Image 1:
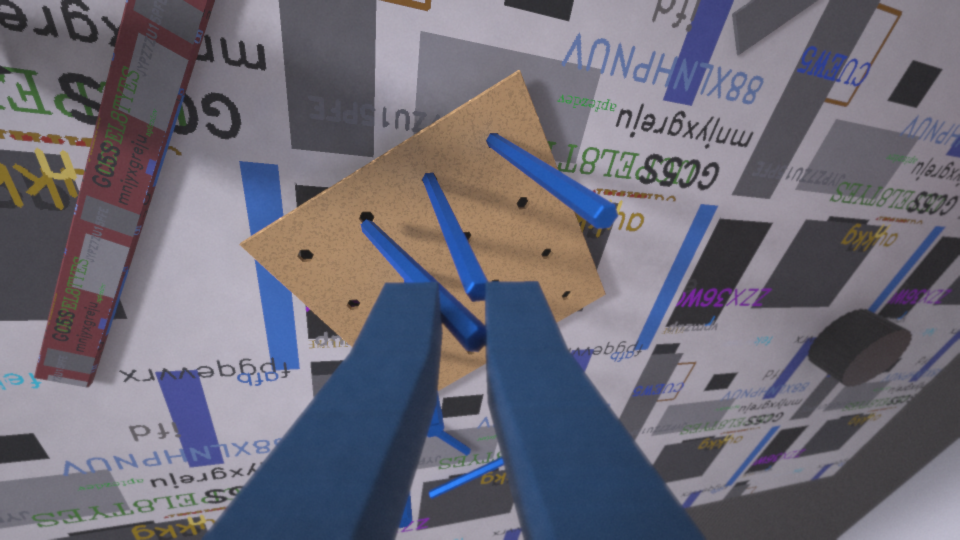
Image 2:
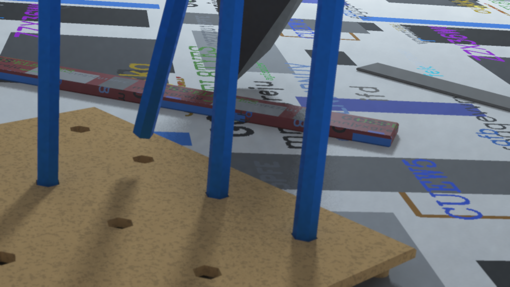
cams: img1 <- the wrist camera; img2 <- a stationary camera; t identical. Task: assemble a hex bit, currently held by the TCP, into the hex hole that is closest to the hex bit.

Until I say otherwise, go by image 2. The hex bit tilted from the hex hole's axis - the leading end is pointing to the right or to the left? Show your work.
Leading end at [142, 134]
30 mm back along its center line: [169, 29]
If it were straight, that would be at [148, 17]
The difference has a component of 22.0 px to the right
At about 4.2 px/mm, that's 22.0 / 4.2 = 5.2 mm
Its rear end leans asin(5.2 / 30) = 10° that way, so its leading end points to the left
=> left
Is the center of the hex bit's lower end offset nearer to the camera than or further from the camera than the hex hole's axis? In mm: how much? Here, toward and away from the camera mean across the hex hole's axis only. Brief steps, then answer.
Image 2: leading end at [142, 134], hex hole at [143, 159]
Image 1: leading end at [367, 226], hex hole at [367, 218]
Let g be the gap along the axis, d the offset away from image 2's camera, and s the offset to the right in image 2
s ≈ -0.5 mm
In image 2 it looks 6.3 mm out along the axis: 0.94 g + 0.35 d = 6.3
In image 1 it looks 0.4 mm across the axis (right is positive): -1.0 d = 0.4
Solving: g = 6.9 mm, d = -0.4 mm
=> nearer, 0.4 mm
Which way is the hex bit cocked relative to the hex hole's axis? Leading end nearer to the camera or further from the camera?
further
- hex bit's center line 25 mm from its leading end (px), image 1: [386, 245]
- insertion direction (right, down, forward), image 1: [-0.24, -0.49, 0.84]
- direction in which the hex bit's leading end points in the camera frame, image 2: [-0.28, 0.81, 0.51]
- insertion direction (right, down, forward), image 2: [-0.09, 0.94, 0.33]
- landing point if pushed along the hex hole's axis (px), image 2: [141, 159]
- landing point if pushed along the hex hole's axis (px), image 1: [368, 219]
